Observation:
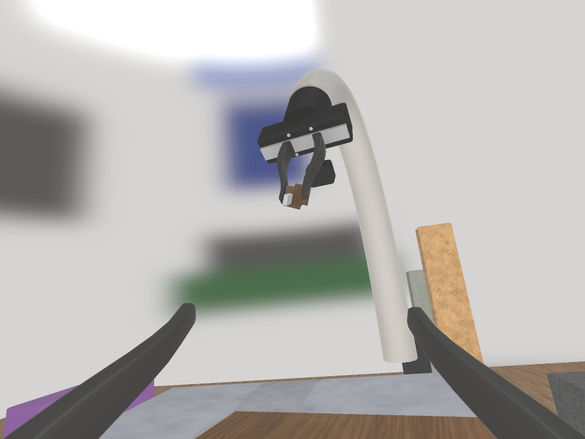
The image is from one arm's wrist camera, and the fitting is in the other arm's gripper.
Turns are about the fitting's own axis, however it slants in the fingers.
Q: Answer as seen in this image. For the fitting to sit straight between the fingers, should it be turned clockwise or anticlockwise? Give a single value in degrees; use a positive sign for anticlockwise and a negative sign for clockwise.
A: 24.6
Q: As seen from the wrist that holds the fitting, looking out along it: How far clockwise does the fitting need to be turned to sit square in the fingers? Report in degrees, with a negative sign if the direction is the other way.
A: 24.6
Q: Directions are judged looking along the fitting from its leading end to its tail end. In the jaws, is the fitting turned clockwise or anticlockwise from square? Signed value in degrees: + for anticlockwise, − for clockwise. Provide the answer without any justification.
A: -24.6
